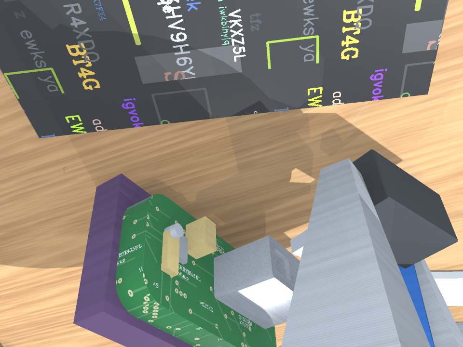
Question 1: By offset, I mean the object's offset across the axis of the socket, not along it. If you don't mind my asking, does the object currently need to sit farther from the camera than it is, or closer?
farther

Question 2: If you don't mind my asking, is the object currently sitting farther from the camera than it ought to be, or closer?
closer

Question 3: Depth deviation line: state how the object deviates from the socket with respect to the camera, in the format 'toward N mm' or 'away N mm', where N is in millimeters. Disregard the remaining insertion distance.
toward 1.4 mm

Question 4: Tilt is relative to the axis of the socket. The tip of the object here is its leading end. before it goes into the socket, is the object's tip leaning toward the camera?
no

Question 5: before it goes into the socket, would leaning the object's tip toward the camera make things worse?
no

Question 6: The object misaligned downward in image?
No

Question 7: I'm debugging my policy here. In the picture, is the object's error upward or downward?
Upward

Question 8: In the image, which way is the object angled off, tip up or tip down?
Tip down
